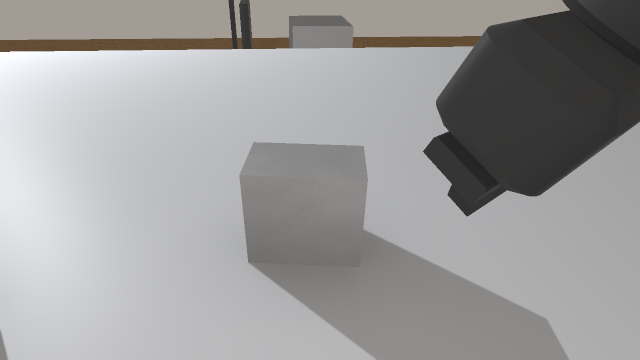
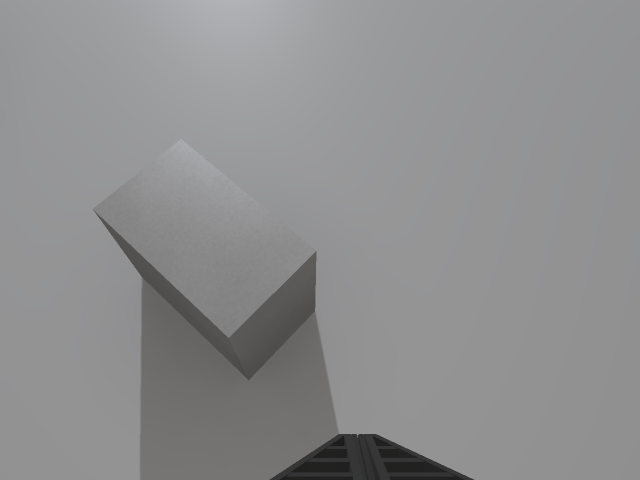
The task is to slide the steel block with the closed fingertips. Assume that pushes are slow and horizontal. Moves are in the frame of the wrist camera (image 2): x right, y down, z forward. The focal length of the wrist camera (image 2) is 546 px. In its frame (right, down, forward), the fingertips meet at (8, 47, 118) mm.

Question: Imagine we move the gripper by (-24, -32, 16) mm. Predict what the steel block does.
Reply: It slides along with almost no turn.

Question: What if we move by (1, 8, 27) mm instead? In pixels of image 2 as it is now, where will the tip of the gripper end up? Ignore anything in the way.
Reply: (353, 446)

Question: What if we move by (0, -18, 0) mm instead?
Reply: (357, 377)

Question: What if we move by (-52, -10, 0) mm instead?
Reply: (117, 412)

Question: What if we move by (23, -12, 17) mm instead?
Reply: (443, 381)

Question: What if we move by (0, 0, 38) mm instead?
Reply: (348, 405)

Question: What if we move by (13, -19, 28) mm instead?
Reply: (399, 346)
